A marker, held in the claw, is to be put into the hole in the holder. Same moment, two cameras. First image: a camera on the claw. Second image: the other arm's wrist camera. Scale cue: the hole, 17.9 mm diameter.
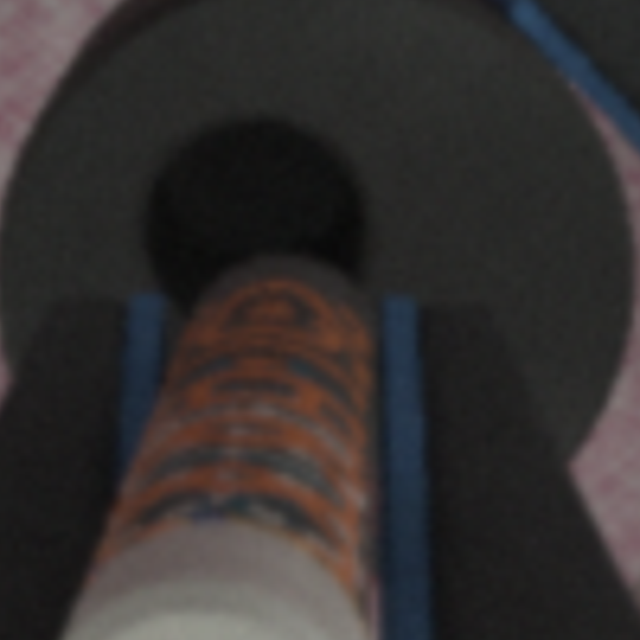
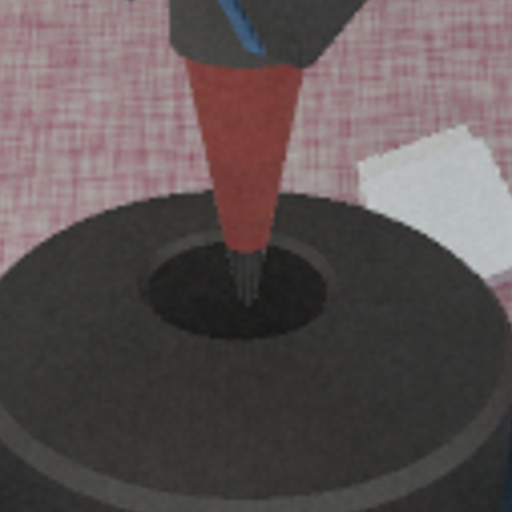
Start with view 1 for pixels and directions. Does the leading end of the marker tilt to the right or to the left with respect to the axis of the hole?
right

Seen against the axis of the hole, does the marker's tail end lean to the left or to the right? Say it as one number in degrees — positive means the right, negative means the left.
-3

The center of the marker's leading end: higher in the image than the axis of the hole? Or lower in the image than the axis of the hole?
lower

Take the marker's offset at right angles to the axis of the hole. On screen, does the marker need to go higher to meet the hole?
Yes

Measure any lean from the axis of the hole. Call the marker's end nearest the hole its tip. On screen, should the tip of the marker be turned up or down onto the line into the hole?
up

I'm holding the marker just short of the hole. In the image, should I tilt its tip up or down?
Up
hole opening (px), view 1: (253, 233)
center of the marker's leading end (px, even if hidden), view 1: (301, 267)
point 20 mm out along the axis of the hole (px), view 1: (250, 297)
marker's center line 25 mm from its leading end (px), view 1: (284, 345)
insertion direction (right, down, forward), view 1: [0.00, -0.13, 0.99]
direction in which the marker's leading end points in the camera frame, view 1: [0.05, -0.10, 0.99]
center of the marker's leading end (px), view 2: (246, 302)
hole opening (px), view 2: (237, 280)
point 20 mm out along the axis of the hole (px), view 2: (239, 100)
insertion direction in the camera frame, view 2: [-0.02, 0.88, 0.47]
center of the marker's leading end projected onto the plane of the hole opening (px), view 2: (246, 307)
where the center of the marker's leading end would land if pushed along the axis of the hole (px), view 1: (301, 265)

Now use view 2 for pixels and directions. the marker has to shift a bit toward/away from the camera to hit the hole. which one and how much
away, 5 mm

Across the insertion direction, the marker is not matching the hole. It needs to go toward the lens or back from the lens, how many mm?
Back from the lens, 5 mm.

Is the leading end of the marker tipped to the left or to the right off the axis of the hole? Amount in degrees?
1° right
